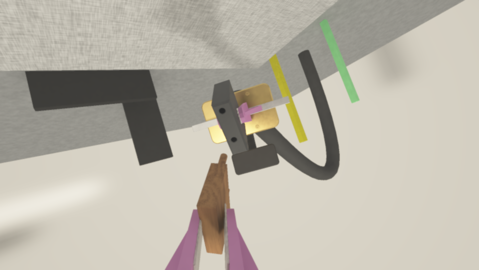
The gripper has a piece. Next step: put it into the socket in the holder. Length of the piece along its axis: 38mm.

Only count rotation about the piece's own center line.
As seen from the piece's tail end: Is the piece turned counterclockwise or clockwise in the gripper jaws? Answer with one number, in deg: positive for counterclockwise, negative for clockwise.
5
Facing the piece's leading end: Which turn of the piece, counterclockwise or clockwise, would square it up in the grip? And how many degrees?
5° counterclockwise
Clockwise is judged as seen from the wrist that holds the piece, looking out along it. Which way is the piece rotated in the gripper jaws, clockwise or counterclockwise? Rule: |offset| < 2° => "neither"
Counterclockwise
